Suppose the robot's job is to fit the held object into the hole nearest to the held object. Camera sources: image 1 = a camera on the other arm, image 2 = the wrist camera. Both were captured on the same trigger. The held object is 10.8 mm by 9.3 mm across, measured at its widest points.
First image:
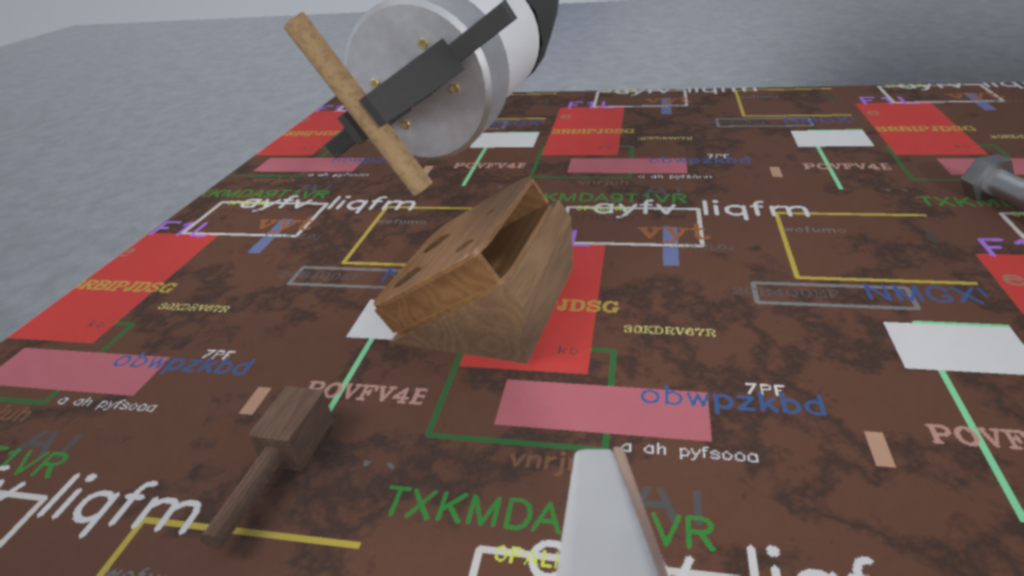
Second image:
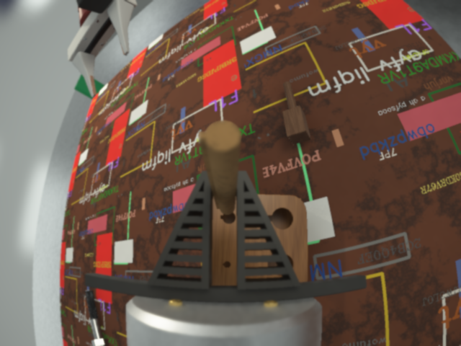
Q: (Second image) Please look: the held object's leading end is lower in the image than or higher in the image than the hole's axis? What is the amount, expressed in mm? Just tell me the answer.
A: 0.6 mm higher
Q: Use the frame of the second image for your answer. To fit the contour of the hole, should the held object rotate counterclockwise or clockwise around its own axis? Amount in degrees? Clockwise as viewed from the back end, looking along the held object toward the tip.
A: 2° clockwise
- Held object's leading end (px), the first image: (422, 190)
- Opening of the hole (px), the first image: (464, 245)
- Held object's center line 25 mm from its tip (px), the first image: (386, 142)
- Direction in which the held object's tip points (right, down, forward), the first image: [0.57, 0.76, 0.31]
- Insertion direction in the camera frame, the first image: [0.57, 0.76, 0.31]
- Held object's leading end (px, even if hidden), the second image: (227, 207)
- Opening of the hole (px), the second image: (229, 217)
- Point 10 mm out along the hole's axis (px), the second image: (228, 214)
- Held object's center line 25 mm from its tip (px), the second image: (226, 196)
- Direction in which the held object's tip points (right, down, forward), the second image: [0.00, 0.36, 0.93]
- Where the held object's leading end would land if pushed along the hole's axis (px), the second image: (227, 216)
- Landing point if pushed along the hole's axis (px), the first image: (464, 245)
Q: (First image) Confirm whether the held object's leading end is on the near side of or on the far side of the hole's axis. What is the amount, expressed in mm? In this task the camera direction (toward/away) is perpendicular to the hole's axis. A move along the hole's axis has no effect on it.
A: 1.0 mm to the near side
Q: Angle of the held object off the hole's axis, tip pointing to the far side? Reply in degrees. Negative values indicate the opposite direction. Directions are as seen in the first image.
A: 0
